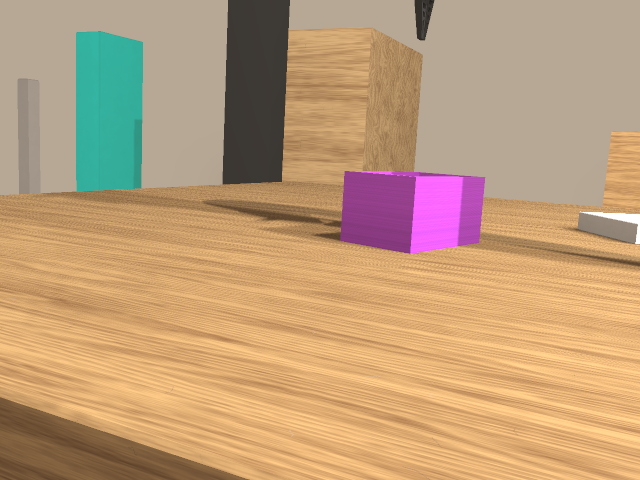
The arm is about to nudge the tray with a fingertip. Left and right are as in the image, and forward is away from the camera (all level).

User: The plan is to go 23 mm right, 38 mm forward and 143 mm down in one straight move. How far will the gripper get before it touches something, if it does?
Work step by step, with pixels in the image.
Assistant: Path of the gripper's tip: (421, 39) to (427, 209)
Height above the table: 167 mm to 24 mm
After 124 mm, a finger hits the tray at (432, 173).
Answer: About 124 mm
